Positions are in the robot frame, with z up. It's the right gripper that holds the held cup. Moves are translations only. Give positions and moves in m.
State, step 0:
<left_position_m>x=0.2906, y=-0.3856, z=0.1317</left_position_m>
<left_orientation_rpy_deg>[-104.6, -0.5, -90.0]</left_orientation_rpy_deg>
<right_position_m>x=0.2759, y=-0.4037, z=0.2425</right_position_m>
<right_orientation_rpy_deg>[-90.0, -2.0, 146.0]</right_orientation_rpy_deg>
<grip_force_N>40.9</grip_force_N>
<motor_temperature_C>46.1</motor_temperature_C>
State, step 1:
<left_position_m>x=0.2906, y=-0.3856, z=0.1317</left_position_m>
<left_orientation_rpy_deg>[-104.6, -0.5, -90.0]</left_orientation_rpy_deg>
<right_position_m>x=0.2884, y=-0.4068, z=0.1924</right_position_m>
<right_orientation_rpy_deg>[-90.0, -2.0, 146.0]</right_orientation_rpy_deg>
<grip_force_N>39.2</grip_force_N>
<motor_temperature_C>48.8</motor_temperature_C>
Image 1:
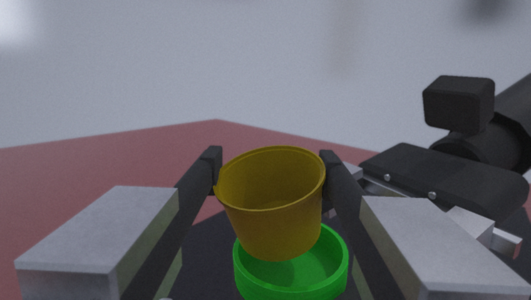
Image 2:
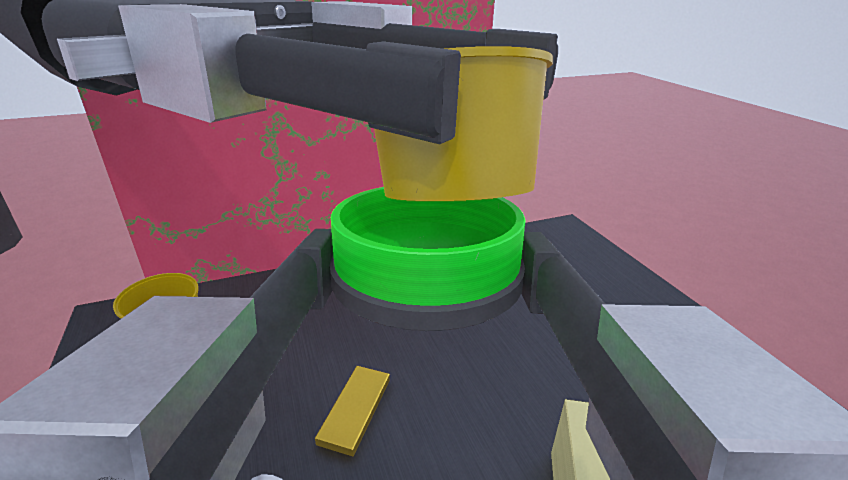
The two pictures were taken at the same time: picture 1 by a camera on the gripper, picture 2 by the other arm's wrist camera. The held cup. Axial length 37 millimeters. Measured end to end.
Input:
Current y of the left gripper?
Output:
-0.3856 m
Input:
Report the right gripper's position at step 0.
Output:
x=0.2759, y=-0.4037, z=0.2425
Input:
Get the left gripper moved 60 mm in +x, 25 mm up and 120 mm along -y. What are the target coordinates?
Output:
x=0.3506, y=-0.5056, z=0.1567
